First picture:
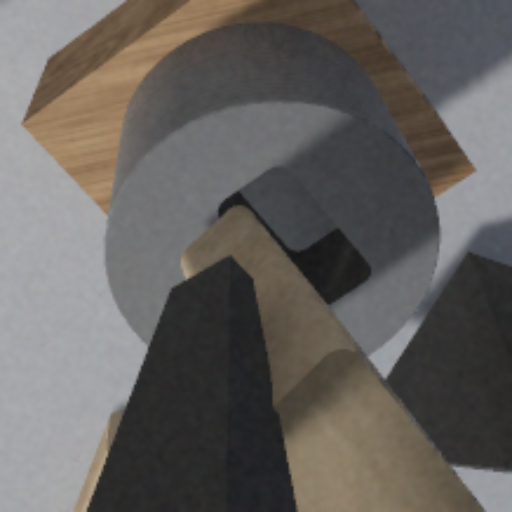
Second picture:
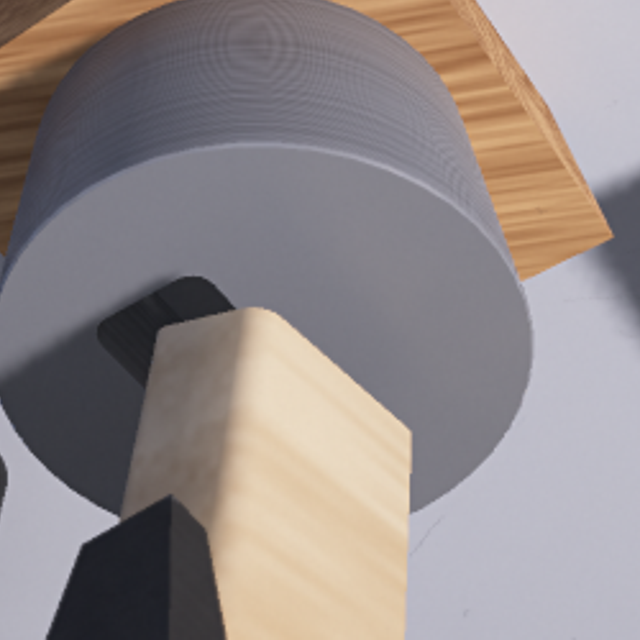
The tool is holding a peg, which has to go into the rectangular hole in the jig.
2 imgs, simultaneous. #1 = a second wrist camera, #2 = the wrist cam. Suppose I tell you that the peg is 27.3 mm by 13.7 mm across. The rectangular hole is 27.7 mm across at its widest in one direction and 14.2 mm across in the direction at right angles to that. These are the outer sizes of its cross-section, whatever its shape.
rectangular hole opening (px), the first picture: [296, 242]
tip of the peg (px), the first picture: [261, 293]
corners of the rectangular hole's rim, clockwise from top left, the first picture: [211, 208], [282, 160], [377, 274], [308, 318]
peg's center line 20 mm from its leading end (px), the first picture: [298, 356]
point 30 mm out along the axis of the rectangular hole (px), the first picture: [331, 400]
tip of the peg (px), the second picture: [287, 386]
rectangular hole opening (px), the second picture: [221, 383]
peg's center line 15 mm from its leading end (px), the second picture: [269, 544]
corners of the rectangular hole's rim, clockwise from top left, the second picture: [85, 329], [198, 267], [351, 435], [241, 485]
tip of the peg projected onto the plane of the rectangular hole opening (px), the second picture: [284, 347]
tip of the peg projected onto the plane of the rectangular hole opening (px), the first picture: [257, 270]

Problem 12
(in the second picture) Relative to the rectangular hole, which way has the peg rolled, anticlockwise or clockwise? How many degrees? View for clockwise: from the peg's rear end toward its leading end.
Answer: 0°

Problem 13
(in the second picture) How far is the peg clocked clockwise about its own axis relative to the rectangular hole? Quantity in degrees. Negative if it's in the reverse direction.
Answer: 0

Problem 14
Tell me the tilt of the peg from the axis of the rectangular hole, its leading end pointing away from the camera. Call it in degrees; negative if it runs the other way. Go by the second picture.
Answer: -18

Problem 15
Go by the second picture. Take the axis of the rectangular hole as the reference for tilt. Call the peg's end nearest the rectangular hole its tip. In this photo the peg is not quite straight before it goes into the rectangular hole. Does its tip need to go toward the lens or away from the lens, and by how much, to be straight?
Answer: Away from the lens, 18°

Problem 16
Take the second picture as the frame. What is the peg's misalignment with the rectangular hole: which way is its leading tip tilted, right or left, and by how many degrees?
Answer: Right, 9 degrees

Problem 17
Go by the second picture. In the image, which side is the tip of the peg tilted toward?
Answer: Right

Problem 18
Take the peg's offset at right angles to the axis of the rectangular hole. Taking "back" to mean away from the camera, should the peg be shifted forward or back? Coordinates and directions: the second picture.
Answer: back

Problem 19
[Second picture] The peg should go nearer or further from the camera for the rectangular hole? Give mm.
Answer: Further, 4.8 mm.

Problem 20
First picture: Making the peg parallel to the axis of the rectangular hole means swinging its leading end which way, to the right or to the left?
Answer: right

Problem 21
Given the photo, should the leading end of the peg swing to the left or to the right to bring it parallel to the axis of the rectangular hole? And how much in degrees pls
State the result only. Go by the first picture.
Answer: 11° right
